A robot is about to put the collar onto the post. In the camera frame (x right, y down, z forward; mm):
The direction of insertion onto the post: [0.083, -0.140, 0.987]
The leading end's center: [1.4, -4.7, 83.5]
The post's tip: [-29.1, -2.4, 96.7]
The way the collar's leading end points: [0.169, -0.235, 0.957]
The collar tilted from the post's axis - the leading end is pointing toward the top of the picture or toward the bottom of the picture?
up
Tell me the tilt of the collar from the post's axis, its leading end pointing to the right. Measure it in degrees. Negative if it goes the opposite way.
5
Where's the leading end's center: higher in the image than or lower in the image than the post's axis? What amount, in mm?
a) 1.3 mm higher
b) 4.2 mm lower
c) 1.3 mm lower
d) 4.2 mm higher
d
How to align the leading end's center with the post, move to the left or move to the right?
left
